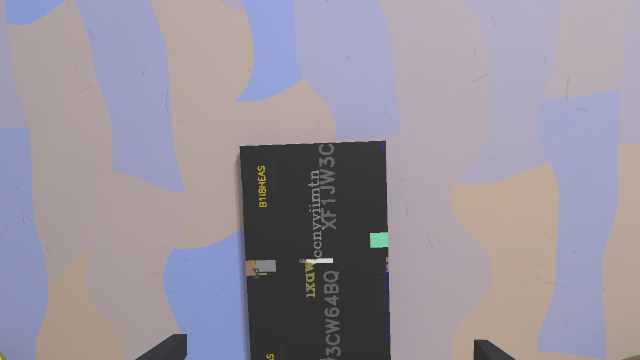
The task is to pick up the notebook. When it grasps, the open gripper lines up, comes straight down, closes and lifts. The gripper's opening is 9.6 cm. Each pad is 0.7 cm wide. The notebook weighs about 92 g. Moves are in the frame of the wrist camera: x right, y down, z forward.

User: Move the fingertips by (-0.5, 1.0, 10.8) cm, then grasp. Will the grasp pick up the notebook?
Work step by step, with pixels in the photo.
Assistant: Open fingertips: (234, 291) and (398, 294)
Their height above the table: 0.7 cm
Way in: clear.
The fingers overlap it by 0.4 cm from their tips.
Width at the pads: 8.2 cm
Once gripped, the pads press on it head-on.
Weight: about 92 g
Center of mass: (316, 252), 2.4 cm horizontally from the middle of where it's gripped
The pads can hold that.
Answer: Yes.

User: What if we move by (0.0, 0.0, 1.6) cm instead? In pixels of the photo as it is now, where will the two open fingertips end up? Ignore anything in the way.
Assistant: (200, 327) and (458, 332)

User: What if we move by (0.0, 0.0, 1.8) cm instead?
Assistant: (202, 325) and (456, 330)

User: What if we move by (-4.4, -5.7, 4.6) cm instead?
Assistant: (121, 177) and (337, 179)
